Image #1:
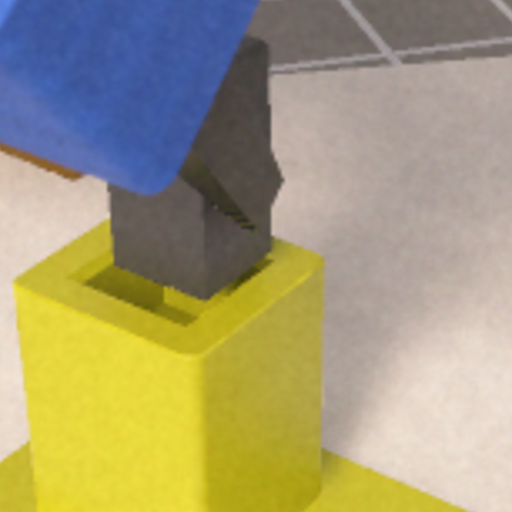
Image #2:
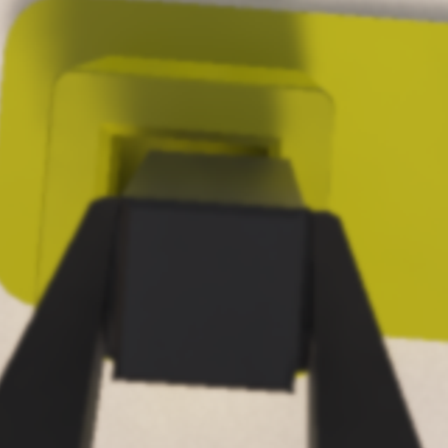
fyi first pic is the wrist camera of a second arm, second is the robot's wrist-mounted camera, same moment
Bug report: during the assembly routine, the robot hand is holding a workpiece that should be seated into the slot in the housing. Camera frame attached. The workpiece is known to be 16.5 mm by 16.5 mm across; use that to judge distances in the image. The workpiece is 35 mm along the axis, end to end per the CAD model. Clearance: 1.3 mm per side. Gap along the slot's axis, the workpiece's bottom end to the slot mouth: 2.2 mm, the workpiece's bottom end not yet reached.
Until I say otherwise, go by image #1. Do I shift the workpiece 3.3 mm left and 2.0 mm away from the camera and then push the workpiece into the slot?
Yes. It's already straight, so go ahead.
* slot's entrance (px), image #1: (171, 269)
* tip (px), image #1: (194, 262)
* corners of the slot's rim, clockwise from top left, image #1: (79, 276), (160, 222), (261, 262), (183, 319)
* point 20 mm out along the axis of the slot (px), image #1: (166, 148)
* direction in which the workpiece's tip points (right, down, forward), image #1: [-0.07, 0.76, 0.64]
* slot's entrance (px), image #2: (183, 222)
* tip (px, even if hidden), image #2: (215, 223)
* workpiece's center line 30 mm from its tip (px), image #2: (209, 284)
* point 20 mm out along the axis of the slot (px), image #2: (174, 255)
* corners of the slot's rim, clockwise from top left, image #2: (110, 135), (269, 148), (257, 310), (97, 296)
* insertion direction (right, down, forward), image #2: [0.02, 0.06, 1.00]
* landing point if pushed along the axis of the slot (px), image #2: (215, 220)
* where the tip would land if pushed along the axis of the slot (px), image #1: (194, 275)
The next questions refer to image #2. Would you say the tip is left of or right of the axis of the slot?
right
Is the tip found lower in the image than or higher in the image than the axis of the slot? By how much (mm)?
higher, 0.2 mm
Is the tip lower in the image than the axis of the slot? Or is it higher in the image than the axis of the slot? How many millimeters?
higher, 0.2 mm
